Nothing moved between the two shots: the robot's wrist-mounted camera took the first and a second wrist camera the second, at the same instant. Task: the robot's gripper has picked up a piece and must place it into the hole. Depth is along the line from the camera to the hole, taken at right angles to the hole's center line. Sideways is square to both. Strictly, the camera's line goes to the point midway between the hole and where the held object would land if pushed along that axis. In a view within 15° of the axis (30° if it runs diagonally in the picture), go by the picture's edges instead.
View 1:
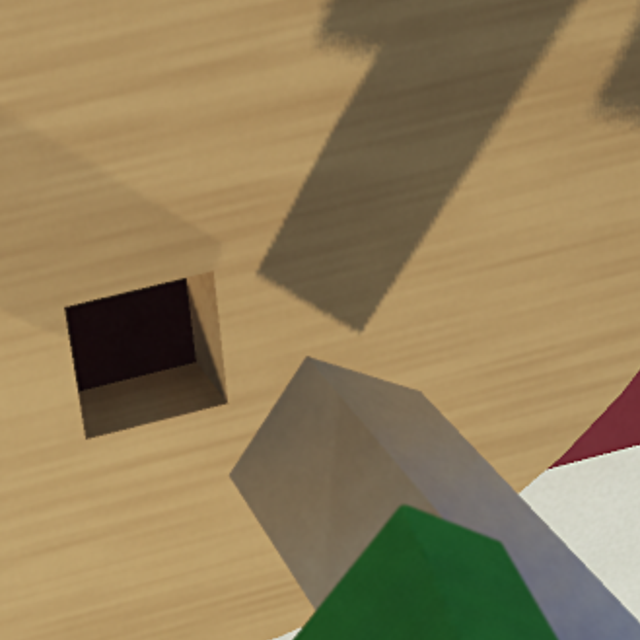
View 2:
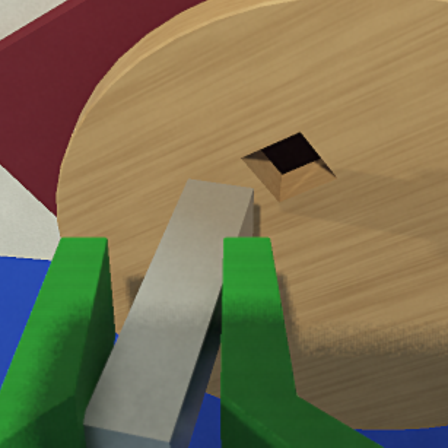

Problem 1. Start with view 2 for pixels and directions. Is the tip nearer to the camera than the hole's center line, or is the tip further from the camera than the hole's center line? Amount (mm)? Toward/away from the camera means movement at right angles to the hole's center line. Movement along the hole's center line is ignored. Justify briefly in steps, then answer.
View 2: tip at (220, 209), hole at (289, 168)
View 1: tip at (324, 433), hole at (148, 356)
Let g be the gap along the axis, d the offset away from view 2's camera, and s the offset to the right in view 2
s ≈ -10.7 mm
In view 2 it looks 8.2 mm out along the axis: 0.68 g + 0.73 d + 0.04 s = 8.2
In view 1 it looks 11.9 mm out along the axis: 0.55 g - 0.38 d - 0.74 s = 11.9
Solving: g = 9.4 mm, d = 3.1 mm
So: further, 3.1 mm
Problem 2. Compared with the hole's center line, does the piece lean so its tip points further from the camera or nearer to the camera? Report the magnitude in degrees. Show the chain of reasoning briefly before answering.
Tip at (220, 209)
30 mm back along its center line: (171, 342)
If it were straight, that would be at (194, 359)
The difference has a component of 11.3 px nearer to the camera
At about 4.19 px/mm, that's 11.3 / 4.19 = 2.7 mm
Its rear end leans asin(2.7 / 30) = 5° that way, so its tip points further from the camera
So: further, 5°
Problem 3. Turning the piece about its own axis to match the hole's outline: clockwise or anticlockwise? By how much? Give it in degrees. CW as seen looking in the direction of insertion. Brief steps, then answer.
Across its tip, its midline runs from (188, 204) to (253, 214)
Matched to the hole, that would run from (194, 219) to (247, 199)
So it's rolled about 34° clockwise
So: anticlockwise, 34°
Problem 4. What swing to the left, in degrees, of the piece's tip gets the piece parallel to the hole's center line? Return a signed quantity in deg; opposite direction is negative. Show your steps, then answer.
Tip at (220, 209)
30 mm back along its center line: (171, 342)
If it were straight, that would be at (194, 359)
The difference has a component of 24.3 px to the left
At about 7.01 px/mm, that's 24.3 / 7.01 = 3.5 mm
Its rear end leans asin(3.5 / 30) = 7° that way, so its tip points to the right
So: 7
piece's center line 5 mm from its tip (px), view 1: (359, 477)
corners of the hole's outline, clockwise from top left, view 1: (64, 307), (213, 270), (228, 403), (85, 439)
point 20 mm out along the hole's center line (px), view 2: (280, 254)
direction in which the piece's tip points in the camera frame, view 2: [0.22, -0.52, 0.82]
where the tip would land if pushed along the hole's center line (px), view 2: (227, 172)
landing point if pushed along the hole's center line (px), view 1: (272, 374)
